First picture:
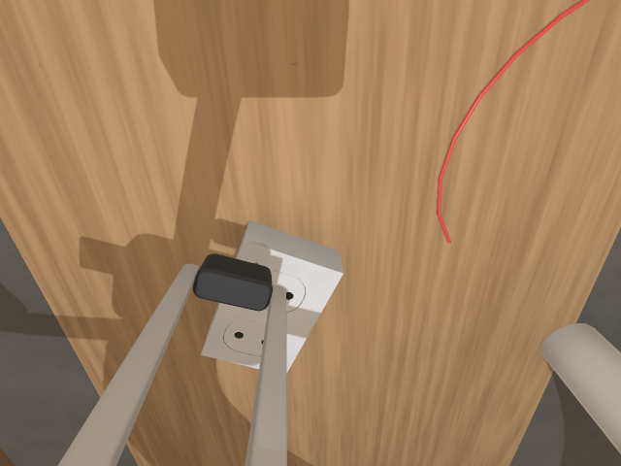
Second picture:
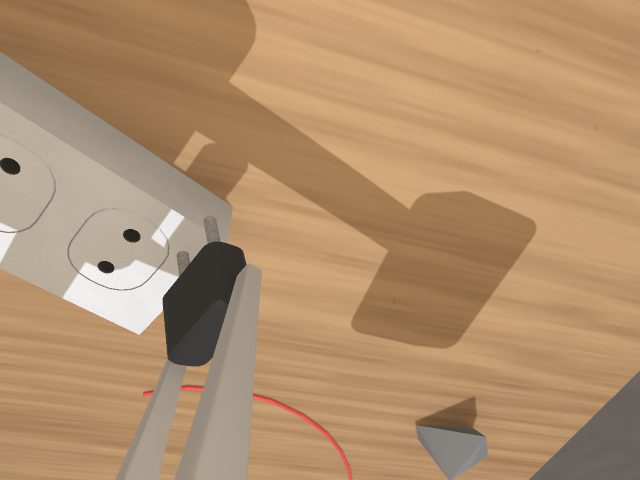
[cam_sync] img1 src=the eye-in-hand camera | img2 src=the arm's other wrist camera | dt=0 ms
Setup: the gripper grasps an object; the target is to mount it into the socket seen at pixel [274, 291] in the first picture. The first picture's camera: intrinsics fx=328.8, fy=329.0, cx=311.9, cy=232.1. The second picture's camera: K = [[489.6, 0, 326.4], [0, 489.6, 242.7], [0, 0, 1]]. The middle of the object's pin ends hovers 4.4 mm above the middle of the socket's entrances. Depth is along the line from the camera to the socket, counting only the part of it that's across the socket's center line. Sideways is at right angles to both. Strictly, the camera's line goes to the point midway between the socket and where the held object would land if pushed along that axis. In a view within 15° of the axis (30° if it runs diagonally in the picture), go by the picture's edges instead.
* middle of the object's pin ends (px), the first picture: (239, 261)
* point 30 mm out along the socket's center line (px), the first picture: (270, 327)
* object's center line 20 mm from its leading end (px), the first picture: (236, 273)
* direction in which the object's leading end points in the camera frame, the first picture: [-0.15, -0.22, 0.96]
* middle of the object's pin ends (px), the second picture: (195, 237)
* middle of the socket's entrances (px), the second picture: (118, 251)
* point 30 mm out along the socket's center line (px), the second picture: (93, 308)
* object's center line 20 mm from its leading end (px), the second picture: (202, 279)
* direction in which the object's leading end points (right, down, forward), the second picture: [-0.29, -0.71, 0.64]
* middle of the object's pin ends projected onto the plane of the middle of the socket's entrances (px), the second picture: (197, 230)
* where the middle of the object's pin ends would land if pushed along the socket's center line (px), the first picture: (240, 257)
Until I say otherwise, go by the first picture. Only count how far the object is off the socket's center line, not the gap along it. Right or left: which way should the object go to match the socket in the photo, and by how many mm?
Right, 23.2 mm
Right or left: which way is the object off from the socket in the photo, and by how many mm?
Left, 23.2 mm
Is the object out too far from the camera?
No
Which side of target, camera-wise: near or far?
Near.
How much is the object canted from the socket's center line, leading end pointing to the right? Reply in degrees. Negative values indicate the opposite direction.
-3
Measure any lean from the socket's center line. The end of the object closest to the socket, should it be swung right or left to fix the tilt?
It should be swung right.
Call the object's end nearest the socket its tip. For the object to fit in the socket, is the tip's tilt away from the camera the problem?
Yes
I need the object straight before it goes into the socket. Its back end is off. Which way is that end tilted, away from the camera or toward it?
Toward the camera.
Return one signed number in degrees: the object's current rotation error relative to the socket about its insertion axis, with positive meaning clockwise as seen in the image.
-4
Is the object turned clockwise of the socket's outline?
No.
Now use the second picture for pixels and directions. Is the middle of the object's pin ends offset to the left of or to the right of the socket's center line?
right
